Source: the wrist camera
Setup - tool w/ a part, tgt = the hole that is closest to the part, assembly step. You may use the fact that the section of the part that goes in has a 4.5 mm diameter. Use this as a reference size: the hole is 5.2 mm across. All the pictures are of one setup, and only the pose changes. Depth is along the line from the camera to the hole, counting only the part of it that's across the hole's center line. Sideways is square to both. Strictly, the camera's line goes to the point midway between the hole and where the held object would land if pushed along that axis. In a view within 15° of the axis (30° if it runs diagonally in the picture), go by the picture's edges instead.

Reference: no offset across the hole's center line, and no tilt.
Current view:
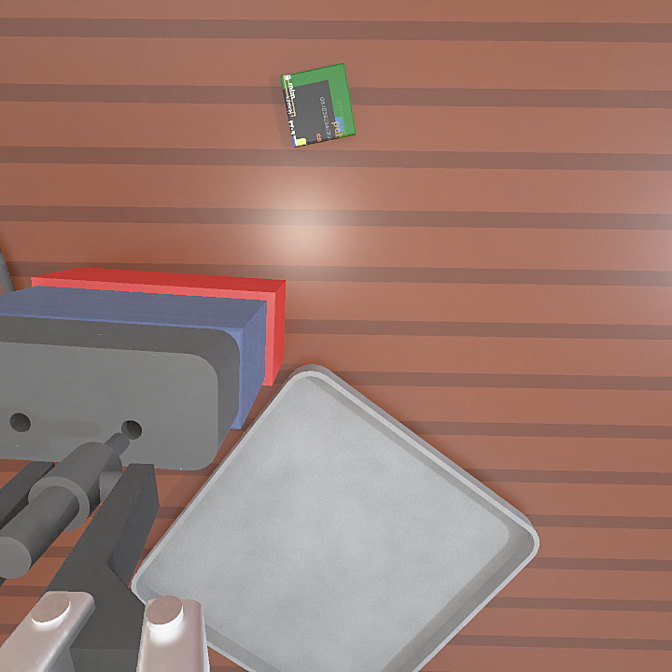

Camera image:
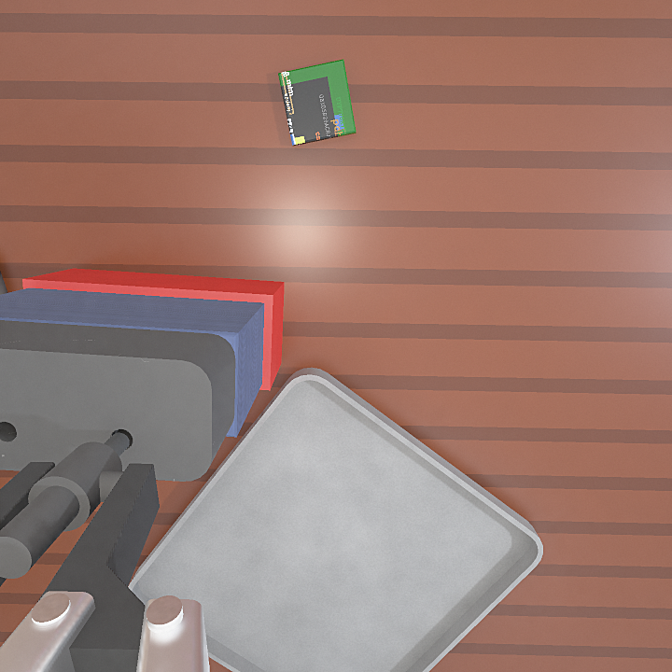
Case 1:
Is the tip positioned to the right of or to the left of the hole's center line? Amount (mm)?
0 mm

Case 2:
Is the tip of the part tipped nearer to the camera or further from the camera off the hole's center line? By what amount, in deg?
0 degrees

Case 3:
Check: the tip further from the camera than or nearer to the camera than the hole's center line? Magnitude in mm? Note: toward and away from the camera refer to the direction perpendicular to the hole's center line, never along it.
0 mm

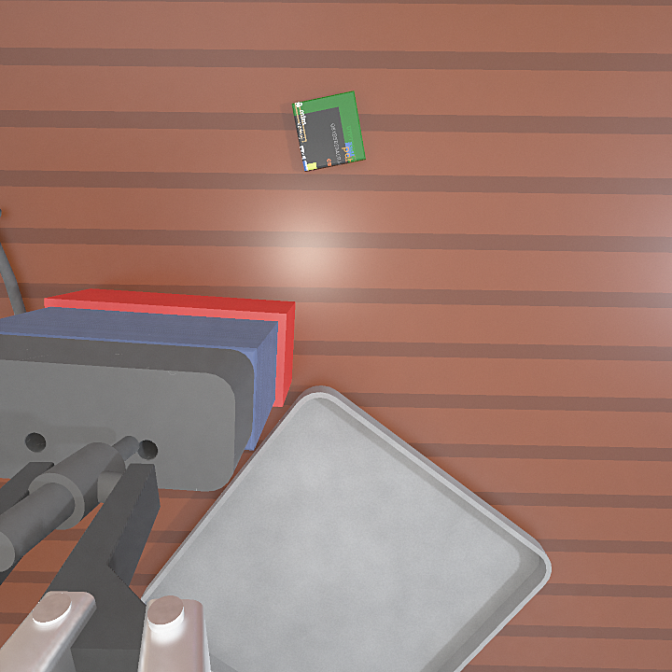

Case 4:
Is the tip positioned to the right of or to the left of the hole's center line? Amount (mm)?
4 mm left

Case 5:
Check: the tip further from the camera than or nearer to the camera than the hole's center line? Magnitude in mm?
1 mm nearer

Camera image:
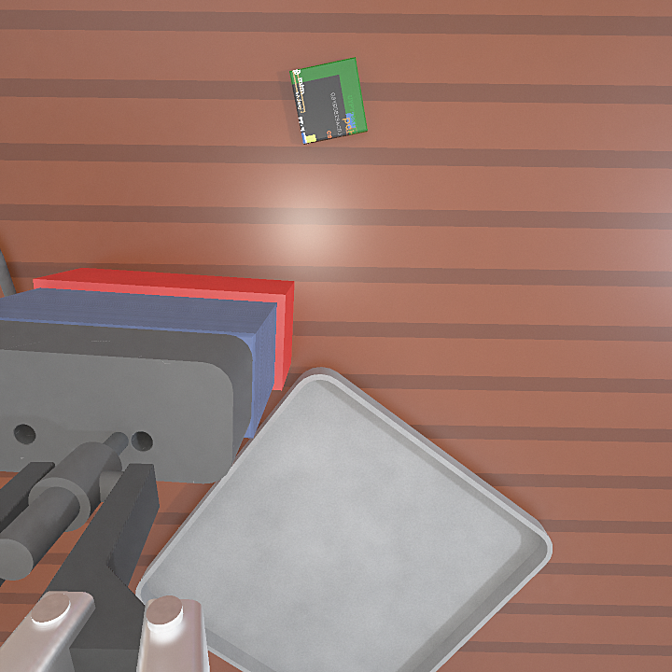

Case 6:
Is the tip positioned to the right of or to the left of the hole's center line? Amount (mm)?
4 mm left

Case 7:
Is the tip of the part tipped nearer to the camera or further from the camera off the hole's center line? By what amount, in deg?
0 degrees

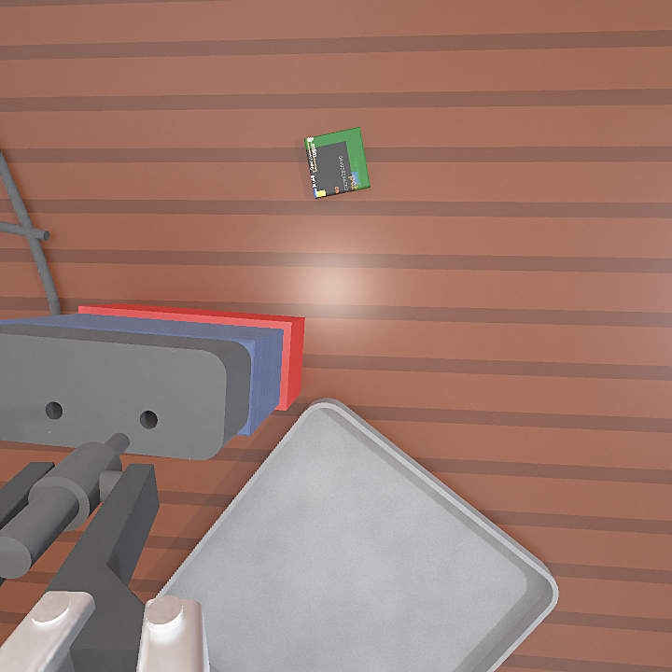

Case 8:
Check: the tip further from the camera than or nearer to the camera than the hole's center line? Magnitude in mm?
3 mm nearer

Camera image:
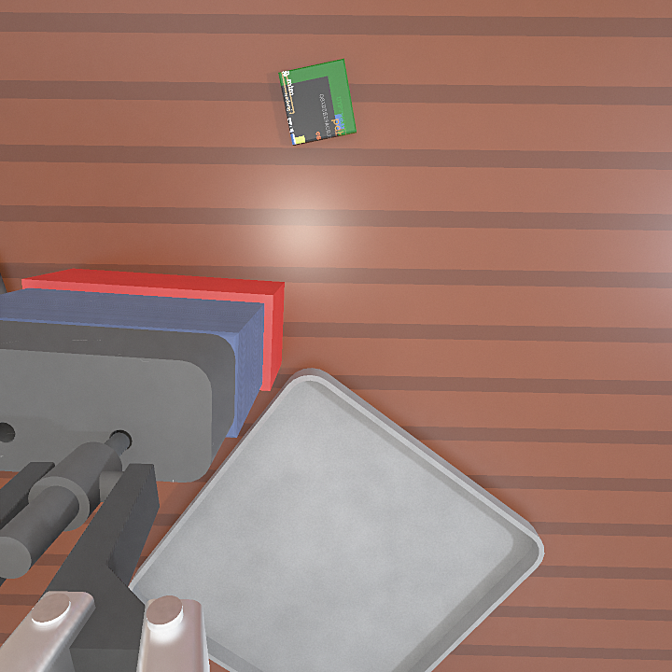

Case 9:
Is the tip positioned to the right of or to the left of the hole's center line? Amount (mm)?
0 mm

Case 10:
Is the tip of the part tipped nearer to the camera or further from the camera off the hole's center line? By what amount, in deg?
0 degrees

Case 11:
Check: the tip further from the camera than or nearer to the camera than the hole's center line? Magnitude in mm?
0 mm

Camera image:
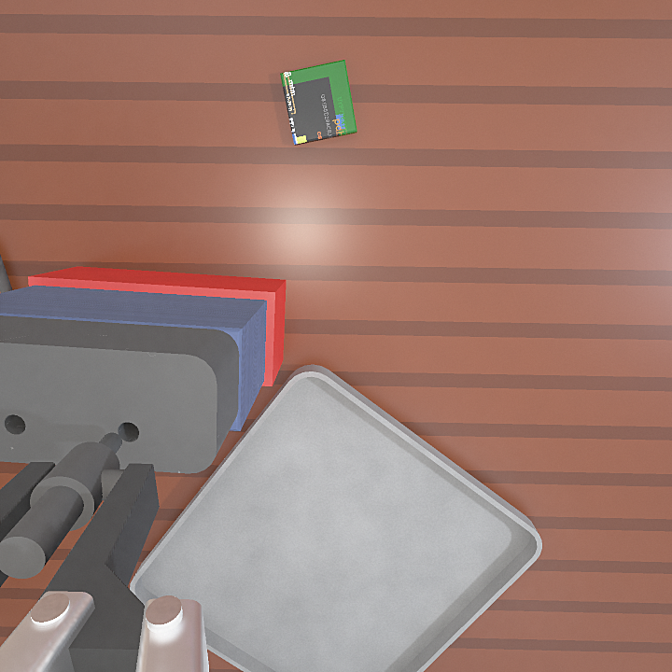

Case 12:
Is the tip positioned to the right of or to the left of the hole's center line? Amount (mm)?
1 mm left

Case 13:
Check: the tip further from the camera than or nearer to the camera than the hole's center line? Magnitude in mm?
2 mm further

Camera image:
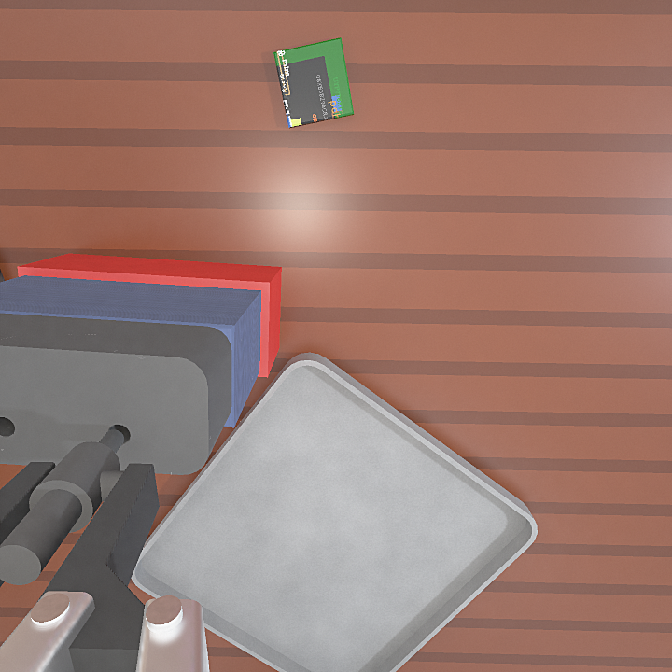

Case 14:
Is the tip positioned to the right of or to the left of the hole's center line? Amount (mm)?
0 mm

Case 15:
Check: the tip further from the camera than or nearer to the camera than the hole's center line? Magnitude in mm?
0 mm
